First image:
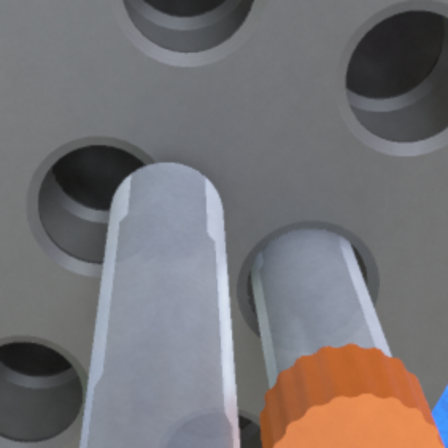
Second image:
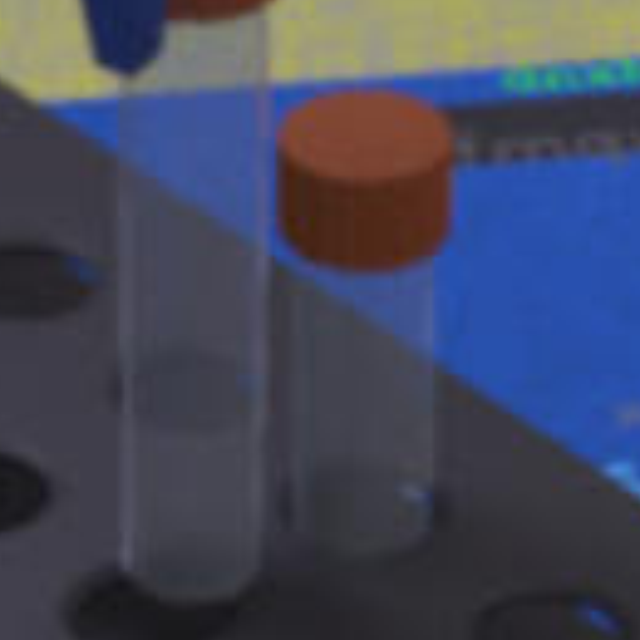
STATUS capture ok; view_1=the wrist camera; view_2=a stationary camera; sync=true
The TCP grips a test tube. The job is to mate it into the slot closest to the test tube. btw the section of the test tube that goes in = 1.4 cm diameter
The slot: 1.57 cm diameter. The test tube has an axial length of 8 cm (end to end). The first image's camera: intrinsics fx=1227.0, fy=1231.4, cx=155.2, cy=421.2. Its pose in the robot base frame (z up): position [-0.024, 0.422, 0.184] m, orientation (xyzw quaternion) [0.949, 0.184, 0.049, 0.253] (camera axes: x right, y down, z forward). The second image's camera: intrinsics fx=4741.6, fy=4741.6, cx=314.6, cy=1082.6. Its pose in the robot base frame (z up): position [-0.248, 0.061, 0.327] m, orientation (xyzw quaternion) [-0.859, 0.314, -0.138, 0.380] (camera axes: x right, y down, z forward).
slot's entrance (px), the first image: [99, 208]
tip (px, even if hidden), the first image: [166, 213]
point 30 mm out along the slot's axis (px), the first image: [88, 309]
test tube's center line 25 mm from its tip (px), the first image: [164, 303]
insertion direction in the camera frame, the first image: [0.00, -0.50, 0.87]
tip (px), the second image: [191, 566]
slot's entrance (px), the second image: [147, 611]
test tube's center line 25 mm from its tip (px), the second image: [192, 366]
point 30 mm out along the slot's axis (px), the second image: [140, 363]
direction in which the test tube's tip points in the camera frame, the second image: [-0.02, 0.72, 0.70]
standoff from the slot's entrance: 0.4 mm
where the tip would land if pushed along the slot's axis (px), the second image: [191, 569]
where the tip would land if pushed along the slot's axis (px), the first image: [166, 212]
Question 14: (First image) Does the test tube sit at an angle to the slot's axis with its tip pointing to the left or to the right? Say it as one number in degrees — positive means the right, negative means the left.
1
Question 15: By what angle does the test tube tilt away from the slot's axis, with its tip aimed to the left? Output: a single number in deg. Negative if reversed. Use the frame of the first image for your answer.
-1
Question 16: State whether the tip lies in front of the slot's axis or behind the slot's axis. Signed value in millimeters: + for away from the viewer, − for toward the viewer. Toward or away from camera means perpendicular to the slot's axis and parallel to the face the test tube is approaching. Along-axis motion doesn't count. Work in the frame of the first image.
0.0
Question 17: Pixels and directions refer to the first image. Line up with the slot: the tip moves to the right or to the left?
left
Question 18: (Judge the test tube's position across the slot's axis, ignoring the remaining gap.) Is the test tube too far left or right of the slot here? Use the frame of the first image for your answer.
right
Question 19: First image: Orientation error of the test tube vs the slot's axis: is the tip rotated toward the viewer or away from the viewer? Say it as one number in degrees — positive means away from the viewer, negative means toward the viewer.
-2
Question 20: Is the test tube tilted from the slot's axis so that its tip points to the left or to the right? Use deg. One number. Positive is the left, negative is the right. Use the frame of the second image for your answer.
1
